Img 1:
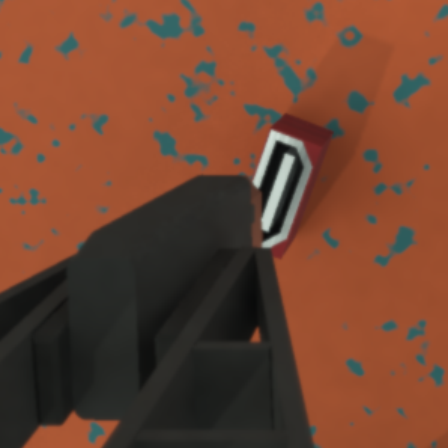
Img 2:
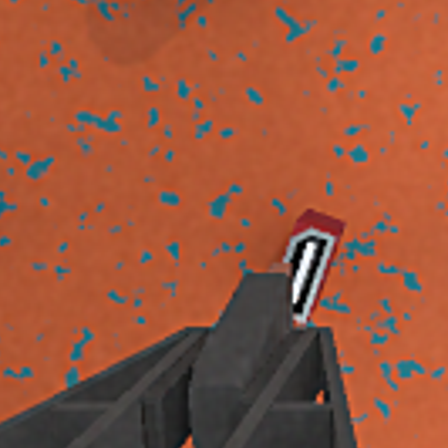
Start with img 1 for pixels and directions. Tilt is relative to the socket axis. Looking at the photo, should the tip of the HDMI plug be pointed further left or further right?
It should be pointed further left.

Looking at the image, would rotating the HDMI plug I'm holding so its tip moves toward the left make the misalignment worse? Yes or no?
No

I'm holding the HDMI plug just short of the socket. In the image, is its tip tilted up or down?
Down

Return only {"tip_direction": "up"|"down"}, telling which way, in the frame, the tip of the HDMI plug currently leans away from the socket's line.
{"tip_direction": "down"}

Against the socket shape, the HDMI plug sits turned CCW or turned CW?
CCW

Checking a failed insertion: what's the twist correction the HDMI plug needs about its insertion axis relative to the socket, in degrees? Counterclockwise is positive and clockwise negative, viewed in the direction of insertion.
-21°
